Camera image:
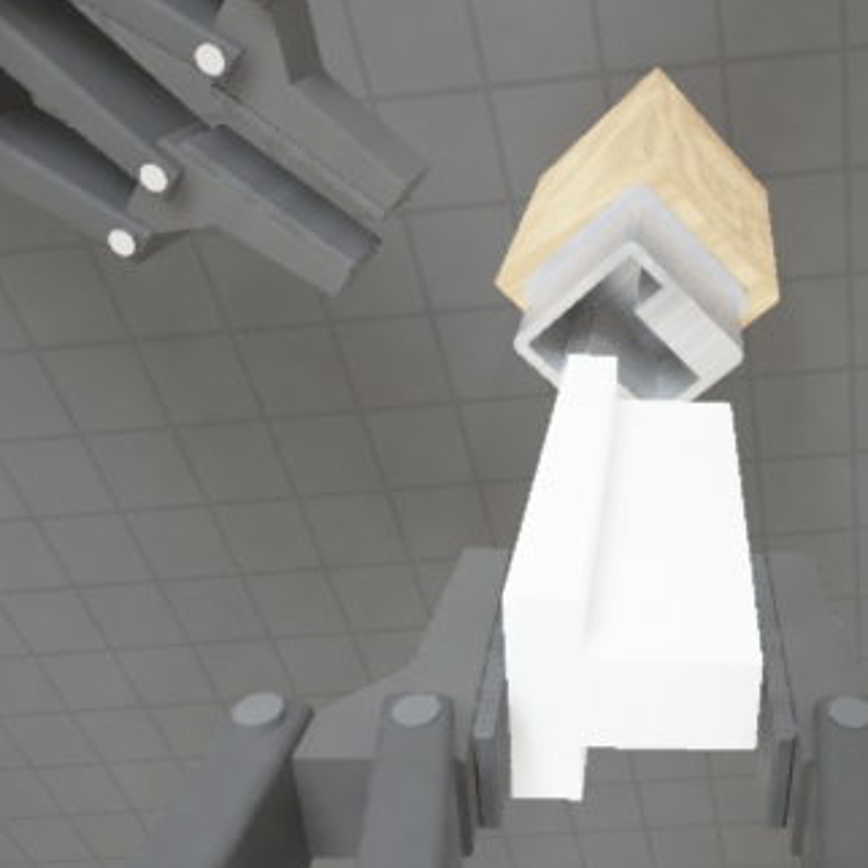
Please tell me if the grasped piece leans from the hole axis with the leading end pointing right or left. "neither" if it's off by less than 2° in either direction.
neither

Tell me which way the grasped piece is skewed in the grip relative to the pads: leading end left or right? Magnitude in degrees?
1° right

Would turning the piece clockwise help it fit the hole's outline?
Yes.

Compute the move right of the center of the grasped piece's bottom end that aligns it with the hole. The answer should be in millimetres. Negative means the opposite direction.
-5.9

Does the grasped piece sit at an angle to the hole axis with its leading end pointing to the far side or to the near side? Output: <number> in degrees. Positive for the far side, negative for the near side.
8

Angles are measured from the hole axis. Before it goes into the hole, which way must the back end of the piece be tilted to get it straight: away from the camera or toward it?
The back end must be tilted 8° away from the camera.

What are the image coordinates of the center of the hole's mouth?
(628, 350)

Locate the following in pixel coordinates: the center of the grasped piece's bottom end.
(649, 432)

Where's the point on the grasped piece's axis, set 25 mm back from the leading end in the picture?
(645, 499)

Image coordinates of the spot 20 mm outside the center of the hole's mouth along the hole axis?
(620, 400)

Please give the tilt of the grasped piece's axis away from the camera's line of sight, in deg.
24

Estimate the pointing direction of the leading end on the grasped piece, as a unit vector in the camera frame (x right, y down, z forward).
[-0.02, -0.44, 0.90]

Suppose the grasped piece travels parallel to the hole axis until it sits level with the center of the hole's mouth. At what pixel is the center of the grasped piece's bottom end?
(657, 352)

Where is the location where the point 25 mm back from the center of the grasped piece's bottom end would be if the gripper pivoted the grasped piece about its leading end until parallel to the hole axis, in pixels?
(641, 518)
